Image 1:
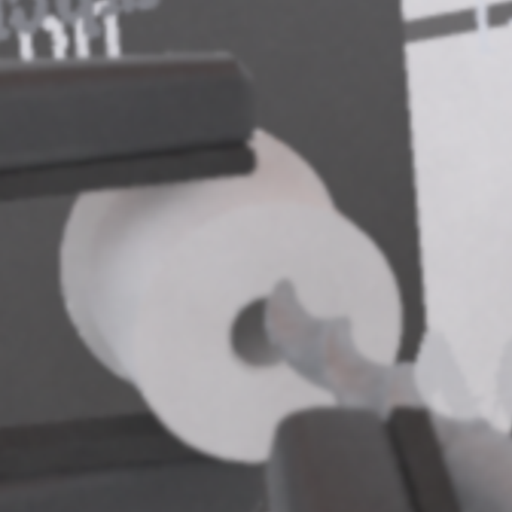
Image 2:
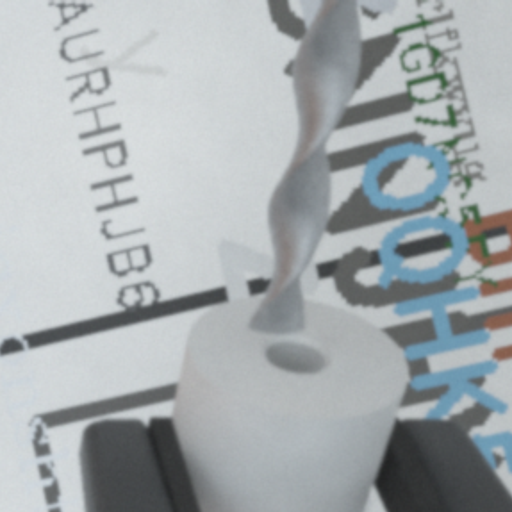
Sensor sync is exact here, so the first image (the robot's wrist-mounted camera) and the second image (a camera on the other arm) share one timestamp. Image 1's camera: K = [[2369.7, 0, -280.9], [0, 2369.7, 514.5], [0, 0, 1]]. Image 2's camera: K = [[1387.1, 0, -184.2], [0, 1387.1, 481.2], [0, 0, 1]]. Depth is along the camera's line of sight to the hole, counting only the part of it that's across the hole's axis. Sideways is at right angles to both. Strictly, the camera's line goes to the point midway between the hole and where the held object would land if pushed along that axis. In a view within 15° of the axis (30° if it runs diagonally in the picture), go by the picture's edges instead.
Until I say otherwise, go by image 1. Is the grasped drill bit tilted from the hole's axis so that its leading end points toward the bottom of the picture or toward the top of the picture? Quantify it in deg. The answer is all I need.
3° down
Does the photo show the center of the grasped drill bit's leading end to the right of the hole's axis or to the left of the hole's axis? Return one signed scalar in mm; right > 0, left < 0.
0.1
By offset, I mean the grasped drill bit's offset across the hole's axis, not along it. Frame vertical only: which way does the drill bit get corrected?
Toward the bottom
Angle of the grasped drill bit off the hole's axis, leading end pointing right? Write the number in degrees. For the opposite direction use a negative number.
-1
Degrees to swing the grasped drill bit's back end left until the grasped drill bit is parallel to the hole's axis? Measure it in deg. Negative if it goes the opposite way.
1
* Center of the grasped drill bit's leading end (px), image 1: (281, 312)
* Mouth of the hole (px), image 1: (267, 334)
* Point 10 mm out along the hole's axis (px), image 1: (304, 374)
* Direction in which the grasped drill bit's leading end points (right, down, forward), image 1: [-0.06, -0.31, 0.95]
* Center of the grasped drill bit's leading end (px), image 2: (275, 327)
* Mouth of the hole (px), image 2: (296, 353)
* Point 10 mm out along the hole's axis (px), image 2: (321, 262)
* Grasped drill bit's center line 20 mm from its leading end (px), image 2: (314, 126)
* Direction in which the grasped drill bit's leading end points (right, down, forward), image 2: [0.05, 0.77, 0.63]
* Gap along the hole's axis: 2.8 mm
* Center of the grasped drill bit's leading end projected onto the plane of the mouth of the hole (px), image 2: (269, 352)
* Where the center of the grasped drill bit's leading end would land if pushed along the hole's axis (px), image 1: (271, 302)
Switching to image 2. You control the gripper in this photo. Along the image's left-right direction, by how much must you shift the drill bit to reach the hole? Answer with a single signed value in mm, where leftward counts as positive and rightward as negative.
-2.4 mm
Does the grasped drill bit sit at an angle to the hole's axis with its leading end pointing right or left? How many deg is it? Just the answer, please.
3° right
